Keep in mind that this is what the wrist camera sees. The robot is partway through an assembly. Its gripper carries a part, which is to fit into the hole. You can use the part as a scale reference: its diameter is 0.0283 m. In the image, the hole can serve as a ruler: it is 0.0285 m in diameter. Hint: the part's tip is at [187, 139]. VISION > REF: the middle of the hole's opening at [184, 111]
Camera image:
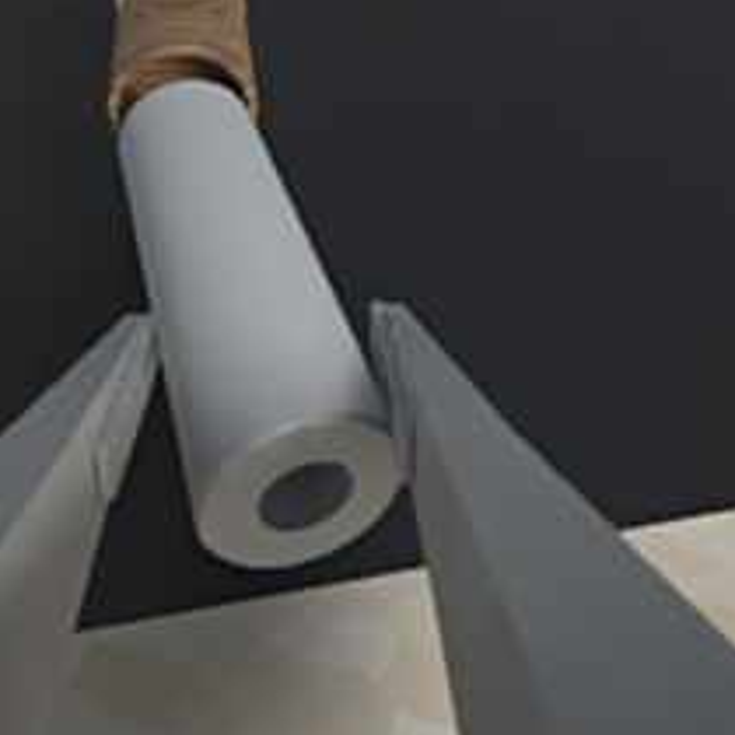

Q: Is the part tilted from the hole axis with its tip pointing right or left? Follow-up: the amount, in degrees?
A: 9° left
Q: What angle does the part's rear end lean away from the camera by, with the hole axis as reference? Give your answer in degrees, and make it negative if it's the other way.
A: -4
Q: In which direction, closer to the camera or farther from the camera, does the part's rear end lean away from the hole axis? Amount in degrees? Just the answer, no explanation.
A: 4° closer
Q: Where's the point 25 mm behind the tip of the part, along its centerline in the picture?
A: [209, 205]
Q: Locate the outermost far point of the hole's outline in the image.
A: [185, 162]
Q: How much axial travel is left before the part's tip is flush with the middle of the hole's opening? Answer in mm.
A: 9.9 mm
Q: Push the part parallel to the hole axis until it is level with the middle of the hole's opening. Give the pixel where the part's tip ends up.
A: [186, 114]
